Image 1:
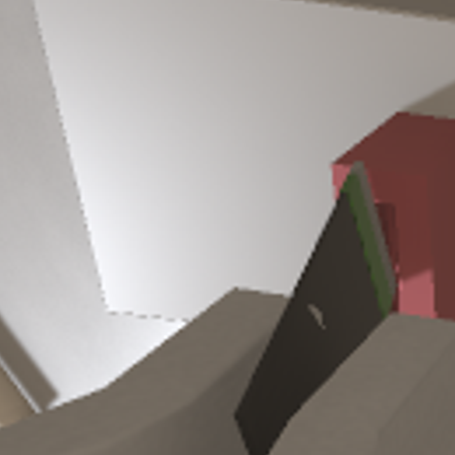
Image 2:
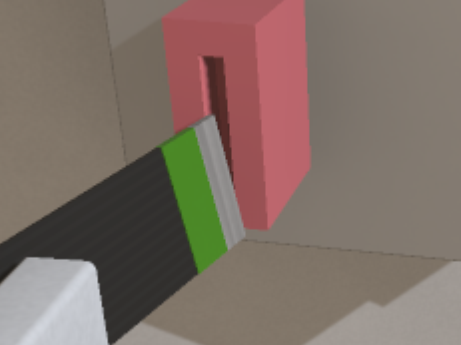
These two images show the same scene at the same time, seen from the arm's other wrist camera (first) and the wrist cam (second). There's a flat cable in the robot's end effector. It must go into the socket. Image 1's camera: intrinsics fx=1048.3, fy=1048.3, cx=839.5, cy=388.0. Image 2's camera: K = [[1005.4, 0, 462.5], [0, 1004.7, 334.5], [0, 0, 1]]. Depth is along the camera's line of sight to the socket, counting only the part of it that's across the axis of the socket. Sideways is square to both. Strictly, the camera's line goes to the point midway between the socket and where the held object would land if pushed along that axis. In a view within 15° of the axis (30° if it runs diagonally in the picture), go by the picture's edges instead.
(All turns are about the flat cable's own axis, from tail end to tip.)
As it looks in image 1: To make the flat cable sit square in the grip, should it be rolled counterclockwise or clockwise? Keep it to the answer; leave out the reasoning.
clockwise
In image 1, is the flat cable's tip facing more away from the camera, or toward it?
away
